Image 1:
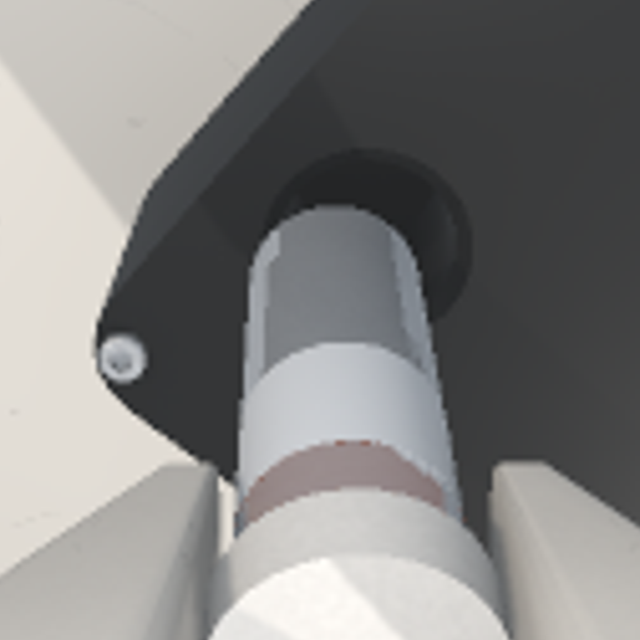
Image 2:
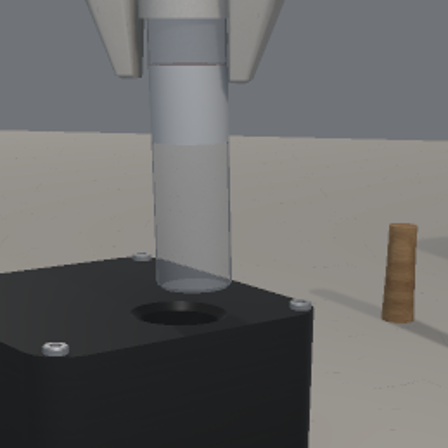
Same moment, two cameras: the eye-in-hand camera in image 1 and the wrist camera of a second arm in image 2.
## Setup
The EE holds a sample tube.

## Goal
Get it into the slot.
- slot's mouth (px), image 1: (367, 250)
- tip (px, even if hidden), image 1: (334, 282)
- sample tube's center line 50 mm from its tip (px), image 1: (348, 522)
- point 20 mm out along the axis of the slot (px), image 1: (368, 321)
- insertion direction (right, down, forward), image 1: [0.00, -0.53, 0.85]
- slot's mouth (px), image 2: (179, 312)
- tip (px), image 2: (194, 285)
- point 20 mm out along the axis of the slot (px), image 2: (179, 233)
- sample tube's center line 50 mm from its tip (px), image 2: (188, 78)
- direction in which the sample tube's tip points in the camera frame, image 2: [0.00, 0.95, 0.32]
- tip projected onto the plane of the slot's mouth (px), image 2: (194, 312)
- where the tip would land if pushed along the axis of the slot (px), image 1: (335, 258)

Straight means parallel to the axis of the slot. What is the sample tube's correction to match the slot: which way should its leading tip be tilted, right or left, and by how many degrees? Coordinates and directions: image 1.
Right, 2 degrees

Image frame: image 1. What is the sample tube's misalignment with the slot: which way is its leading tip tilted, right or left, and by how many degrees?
Left, 2 degrees

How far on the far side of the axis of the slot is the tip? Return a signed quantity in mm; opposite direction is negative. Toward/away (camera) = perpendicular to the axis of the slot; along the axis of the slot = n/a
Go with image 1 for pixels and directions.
1.1

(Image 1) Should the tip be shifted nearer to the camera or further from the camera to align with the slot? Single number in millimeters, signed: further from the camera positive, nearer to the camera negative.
-1.1
